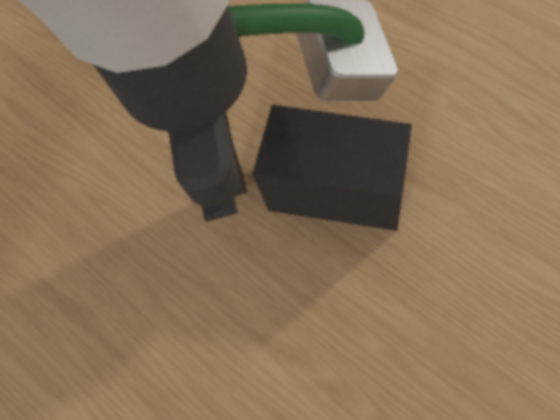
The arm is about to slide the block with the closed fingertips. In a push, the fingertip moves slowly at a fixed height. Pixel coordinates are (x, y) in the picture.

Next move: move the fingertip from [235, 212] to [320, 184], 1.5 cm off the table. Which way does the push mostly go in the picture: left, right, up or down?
right

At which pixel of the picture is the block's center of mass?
[336, 169]

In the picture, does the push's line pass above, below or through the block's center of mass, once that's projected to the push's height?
Through it

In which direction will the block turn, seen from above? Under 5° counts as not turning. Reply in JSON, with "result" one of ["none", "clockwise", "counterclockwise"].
{"result": "none"}
